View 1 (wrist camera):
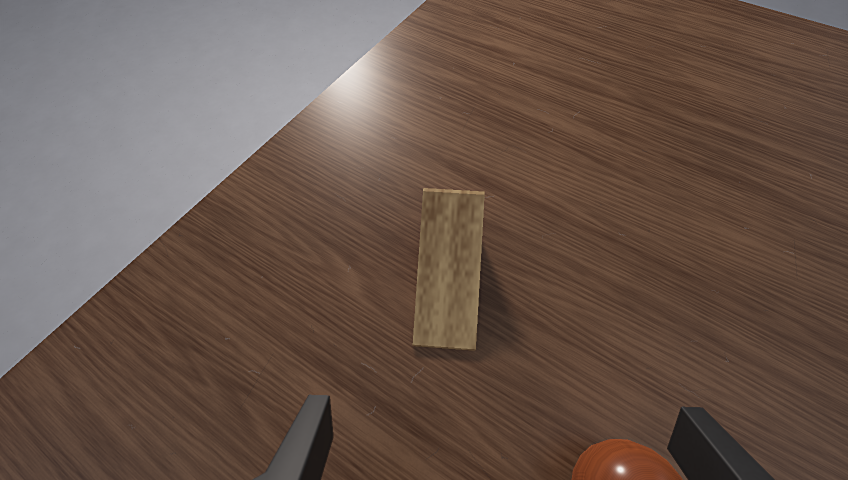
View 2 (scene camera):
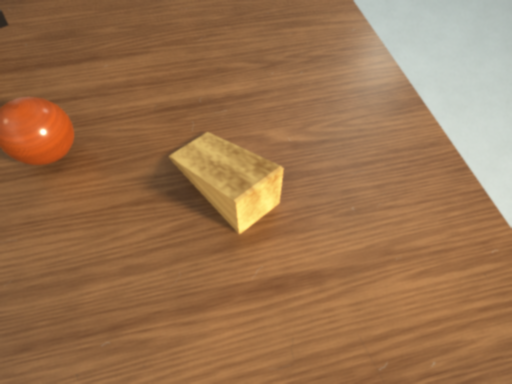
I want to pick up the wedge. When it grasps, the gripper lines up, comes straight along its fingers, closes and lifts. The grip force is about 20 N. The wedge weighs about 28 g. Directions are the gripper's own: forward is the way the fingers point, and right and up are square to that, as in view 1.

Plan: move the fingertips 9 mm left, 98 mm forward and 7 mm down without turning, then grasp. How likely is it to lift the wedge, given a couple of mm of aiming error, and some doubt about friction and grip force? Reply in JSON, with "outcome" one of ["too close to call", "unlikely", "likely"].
{"outcome": "unlikely"}

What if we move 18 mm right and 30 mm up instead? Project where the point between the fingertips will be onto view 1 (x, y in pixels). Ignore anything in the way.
(604, 316)

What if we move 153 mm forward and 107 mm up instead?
(470, 25)

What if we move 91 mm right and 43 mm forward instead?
(749, 328)

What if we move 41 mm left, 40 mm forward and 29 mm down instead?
(362, 389)

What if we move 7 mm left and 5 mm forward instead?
(470, 404)

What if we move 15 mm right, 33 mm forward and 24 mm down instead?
(523, 398)

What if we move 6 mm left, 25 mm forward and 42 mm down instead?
(459, 457)
